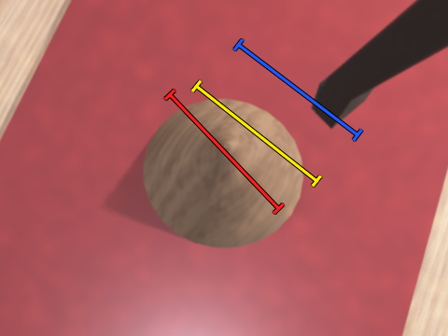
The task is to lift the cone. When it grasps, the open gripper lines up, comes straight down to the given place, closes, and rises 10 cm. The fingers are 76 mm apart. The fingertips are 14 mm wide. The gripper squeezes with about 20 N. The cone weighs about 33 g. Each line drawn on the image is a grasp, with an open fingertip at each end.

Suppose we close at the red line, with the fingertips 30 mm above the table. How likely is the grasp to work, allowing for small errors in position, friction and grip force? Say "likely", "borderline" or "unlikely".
unlikely
